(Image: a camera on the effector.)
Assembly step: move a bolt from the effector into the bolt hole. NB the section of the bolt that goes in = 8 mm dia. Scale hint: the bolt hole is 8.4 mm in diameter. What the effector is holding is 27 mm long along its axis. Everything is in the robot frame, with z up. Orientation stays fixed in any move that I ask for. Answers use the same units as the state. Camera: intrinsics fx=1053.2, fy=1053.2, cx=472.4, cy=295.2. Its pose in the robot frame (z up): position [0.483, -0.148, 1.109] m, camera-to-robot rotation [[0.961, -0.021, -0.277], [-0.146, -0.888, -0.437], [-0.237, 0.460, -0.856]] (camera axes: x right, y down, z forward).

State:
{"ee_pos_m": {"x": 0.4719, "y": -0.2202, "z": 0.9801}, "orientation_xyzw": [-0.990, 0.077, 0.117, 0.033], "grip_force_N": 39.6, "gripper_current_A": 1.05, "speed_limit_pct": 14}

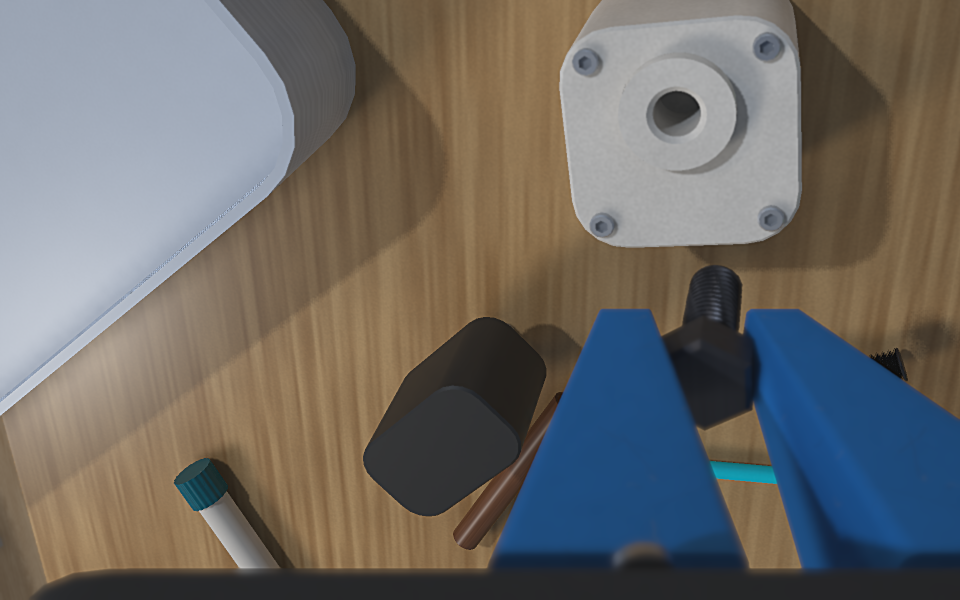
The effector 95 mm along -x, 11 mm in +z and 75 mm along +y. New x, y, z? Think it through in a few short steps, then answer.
Now at {"x": 0.4719, "y": -0.2202, "z": 0.9801}
Move by {"x": -0.0950, "y": 0.0750, "z": 0.0110}
x: 0.4719 - 0.0950 = 0.3769
y: -0.2202 + 0.0750 = -0.1452
z: 0.9801 + 0.0110 = 0.9911
Answer: {"x": 0.3769, "y": -0.1452, "z": 0.9911}
